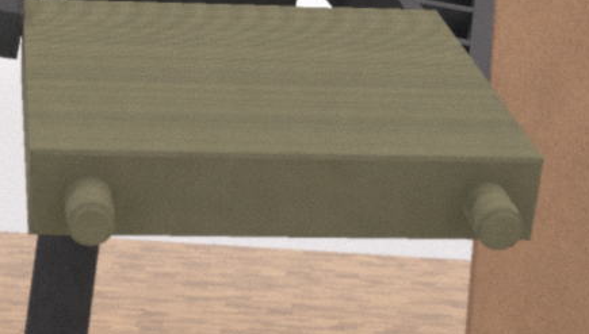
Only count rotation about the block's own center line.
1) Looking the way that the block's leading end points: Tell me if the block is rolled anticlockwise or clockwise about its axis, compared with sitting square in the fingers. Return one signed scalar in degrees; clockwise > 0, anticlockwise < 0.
8
